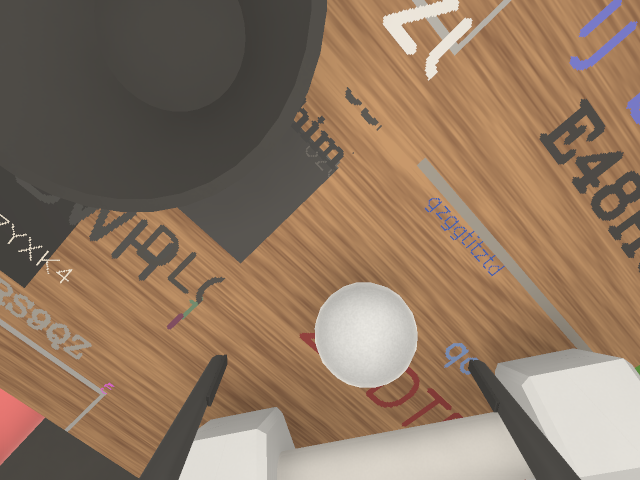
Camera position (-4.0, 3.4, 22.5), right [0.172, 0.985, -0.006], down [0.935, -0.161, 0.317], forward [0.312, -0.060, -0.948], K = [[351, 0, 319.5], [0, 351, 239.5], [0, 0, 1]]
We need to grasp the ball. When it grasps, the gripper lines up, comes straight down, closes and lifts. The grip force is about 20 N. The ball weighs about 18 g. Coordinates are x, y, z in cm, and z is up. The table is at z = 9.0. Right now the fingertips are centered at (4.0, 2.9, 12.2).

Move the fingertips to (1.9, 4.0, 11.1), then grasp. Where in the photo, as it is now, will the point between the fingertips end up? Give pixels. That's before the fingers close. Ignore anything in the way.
(368, 291)

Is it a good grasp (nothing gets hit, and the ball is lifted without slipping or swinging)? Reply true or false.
false

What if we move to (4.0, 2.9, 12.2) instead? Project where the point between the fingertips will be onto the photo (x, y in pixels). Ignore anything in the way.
(348, 362)

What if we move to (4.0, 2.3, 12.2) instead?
(330, 363)

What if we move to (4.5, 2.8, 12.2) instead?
(345, 373)

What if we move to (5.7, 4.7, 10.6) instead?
(395, 364)

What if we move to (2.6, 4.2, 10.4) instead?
(372, 296)
